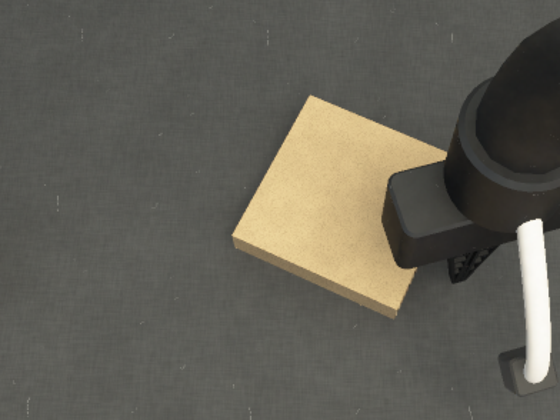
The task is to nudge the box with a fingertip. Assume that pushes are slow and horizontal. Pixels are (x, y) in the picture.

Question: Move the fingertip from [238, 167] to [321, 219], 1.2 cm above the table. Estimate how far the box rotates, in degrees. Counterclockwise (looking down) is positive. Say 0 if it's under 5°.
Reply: 16
